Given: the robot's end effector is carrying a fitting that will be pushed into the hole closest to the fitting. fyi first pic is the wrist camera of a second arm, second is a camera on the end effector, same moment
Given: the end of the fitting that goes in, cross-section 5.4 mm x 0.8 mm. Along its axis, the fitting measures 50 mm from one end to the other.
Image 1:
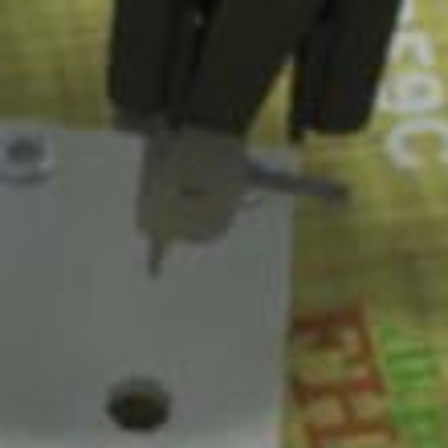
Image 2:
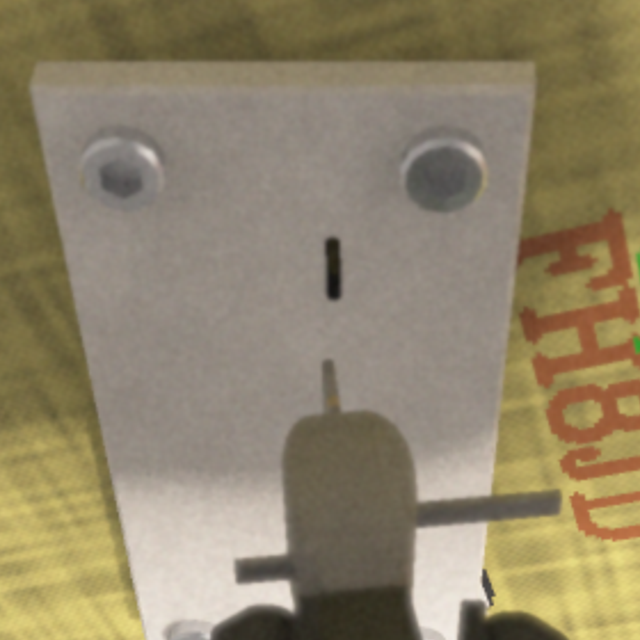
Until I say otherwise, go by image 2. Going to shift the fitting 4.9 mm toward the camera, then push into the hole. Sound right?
Not yet. Tilt the fitting's tail end 9 deg left, pivoting on its tip. Then make that move, and push it straight in.

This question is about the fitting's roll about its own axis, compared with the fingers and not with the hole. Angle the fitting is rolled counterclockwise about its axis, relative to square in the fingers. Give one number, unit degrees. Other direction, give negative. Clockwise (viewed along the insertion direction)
0
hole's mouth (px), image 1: (155, 251)
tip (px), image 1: (155, 250)
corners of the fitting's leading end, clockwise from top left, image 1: (153, 226), (162, 228), (157, 275), (148, 273)
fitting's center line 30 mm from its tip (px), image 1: (245, 28)
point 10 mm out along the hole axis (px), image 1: (165, 186)
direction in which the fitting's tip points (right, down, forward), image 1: [-0.16, 0.47, 0.87]
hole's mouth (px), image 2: (333, 269)
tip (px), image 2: (328, 386)
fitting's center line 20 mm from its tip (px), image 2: (360, 605)
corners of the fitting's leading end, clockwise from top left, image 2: (321, 358), (333, 357), (334, 412), (323, 413)
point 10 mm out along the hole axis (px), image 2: (326, 365)
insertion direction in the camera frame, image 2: [0.07, -0.79, 0.61]
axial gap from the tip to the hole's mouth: 6.8 mm
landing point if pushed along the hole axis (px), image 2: (332, 323)
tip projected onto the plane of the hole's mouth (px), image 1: (149, 293)

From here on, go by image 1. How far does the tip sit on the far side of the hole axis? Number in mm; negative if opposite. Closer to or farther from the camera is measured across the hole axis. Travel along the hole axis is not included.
-4.9

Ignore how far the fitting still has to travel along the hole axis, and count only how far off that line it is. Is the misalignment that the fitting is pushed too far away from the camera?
No
